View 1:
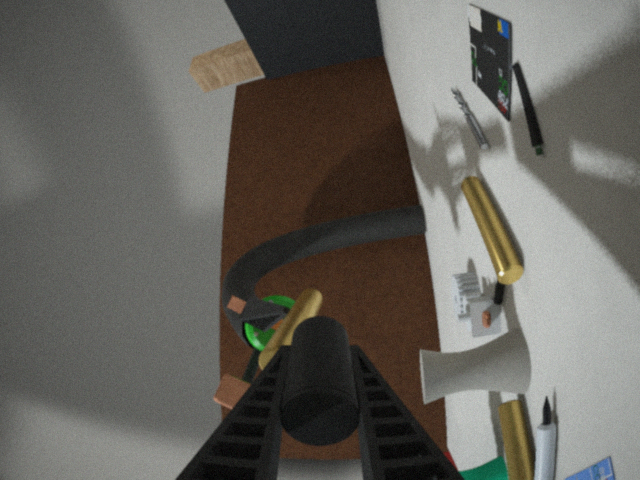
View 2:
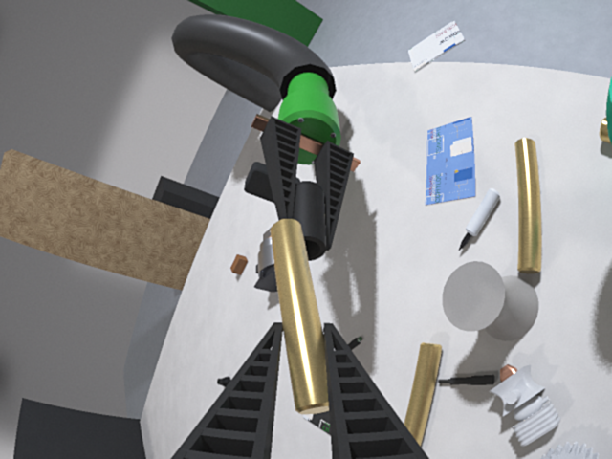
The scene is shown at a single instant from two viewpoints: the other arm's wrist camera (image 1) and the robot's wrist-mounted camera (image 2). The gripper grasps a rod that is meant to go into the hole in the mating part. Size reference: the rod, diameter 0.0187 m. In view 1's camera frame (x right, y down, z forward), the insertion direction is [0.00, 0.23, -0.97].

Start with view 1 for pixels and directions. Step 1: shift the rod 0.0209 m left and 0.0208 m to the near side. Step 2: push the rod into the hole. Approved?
Not yet. That move goes the wrong way. Swing the rod's back end 9° left and 3° to the near side, pivoting on its tip. Shift the rod 0.0209 m right and 0.0208 m to the near side. Then guide it straight in.
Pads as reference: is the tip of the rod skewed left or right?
Left
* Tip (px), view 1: (274, 364)
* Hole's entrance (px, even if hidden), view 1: (320, 340)
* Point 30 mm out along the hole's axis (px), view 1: (320, 313)
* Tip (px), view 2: (285, 227)
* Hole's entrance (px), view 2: (306, 249)
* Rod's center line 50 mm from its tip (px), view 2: (297, 301)
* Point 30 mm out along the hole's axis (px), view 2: (305, 287)
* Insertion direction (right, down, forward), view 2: [0.01, -0.74, 0.67]
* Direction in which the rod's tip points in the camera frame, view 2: [-0.16, -0.74, 0.65]
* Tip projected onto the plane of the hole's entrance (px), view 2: (286, 221)
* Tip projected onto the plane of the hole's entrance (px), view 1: (273, 370)
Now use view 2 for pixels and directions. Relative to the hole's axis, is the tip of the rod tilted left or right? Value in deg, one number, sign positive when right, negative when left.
-10
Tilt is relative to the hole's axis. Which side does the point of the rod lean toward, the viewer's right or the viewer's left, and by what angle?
The viewer's left, 10°
